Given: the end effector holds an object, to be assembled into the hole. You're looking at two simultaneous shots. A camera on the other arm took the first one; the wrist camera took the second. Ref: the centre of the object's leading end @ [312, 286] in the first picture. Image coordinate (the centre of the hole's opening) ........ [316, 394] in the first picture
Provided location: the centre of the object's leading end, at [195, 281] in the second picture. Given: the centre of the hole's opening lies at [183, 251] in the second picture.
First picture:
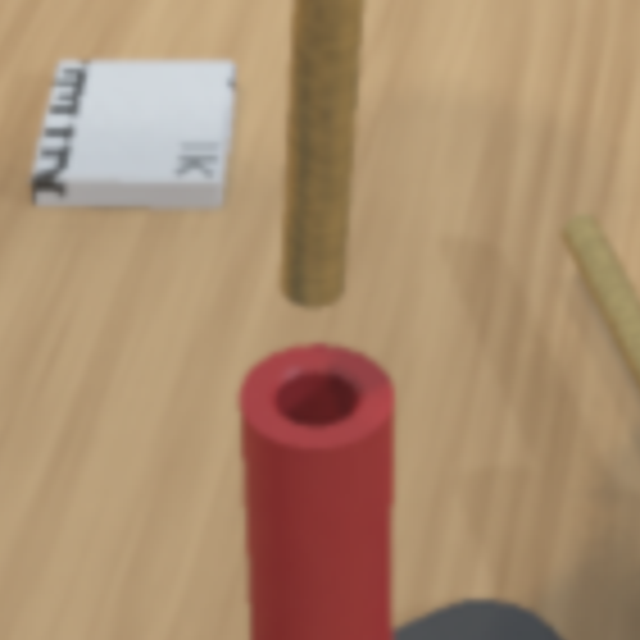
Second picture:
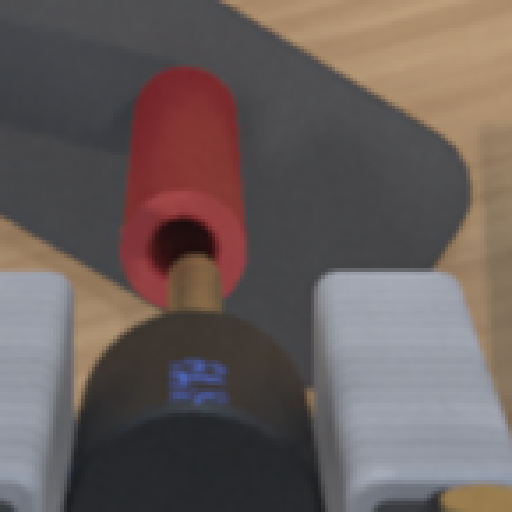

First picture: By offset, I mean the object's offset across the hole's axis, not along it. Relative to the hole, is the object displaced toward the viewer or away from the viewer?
Toward the viewer
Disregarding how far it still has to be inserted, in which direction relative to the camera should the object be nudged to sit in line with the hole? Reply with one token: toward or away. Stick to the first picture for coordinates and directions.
away
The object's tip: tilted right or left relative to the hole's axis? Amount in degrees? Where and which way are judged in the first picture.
Left, 3 deg
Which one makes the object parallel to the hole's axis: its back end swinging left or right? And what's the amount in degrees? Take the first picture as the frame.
Left, 3 deg
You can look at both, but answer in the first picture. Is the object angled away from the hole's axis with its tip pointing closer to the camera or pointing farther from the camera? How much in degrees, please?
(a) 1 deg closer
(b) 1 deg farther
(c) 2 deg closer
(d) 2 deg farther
d
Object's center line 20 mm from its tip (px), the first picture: [325, 46]
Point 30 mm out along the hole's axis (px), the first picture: [310, 44]
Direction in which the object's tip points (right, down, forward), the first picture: [0.01, 0.74, 0.67]
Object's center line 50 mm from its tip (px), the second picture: [194, 440]
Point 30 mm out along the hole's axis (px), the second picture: [181, 352]
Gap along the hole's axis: 11.0 mm
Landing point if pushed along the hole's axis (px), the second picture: [194, 247]
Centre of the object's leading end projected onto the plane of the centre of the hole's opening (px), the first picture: [314, 404]
